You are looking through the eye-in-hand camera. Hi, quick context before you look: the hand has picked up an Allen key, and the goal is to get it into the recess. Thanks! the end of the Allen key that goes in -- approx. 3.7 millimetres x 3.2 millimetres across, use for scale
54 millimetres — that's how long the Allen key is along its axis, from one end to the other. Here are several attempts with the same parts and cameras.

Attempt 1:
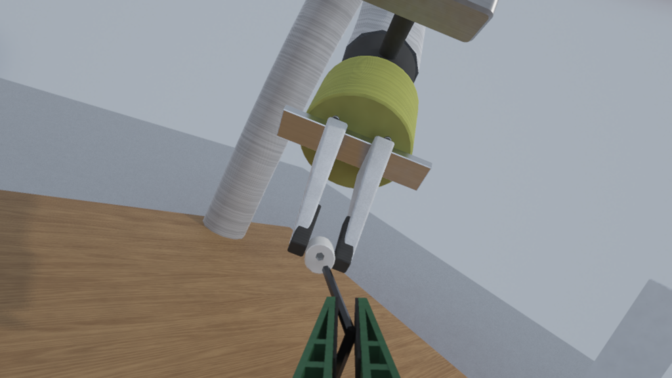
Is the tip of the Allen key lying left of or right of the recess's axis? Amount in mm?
Right, 2.2 mm
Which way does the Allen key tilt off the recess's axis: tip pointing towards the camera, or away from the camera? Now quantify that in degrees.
Towards, 6°
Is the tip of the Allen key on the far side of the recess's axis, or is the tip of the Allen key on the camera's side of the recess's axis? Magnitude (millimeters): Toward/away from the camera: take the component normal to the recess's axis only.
Far side, 4.3 mm
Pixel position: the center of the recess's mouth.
(319, 256)
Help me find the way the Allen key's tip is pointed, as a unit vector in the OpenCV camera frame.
[-0.17, -0.20, 0.97]

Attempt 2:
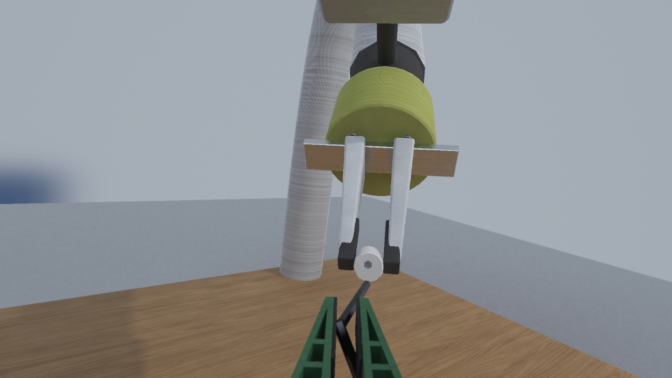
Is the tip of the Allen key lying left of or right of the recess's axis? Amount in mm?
Left, 0.4 mm
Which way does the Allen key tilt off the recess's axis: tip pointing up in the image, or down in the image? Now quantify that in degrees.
0°
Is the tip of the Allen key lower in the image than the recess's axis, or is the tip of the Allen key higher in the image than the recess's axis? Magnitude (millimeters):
Lower, 6.3 mm
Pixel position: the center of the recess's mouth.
(367, 264)
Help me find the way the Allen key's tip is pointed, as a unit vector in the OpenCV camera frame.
[0.24, -0.03, 0.97]

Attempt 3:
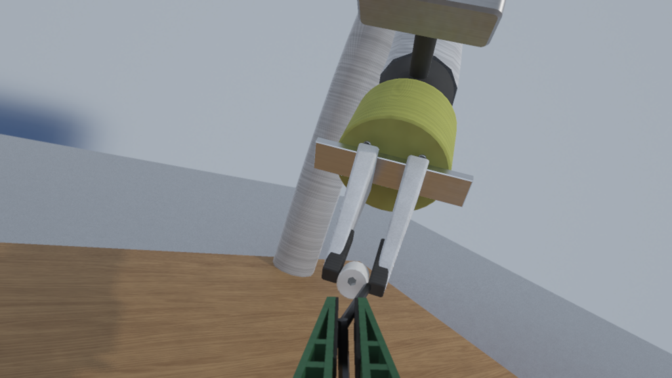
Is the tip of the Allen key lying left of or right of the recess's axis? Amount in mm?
Right, 6.9 mm
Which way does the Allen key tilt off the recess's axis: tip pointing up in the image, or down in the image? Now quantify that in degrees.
Down, 1°
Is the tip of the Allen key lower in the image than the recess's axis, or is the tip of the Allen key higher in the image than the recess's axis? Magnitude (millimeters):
Lower, 2.1 mm
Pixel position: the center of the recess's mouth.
(351, 281)
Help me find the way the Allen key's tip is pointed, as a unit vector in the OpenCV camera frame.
[0.23, 0.00, 0.97]
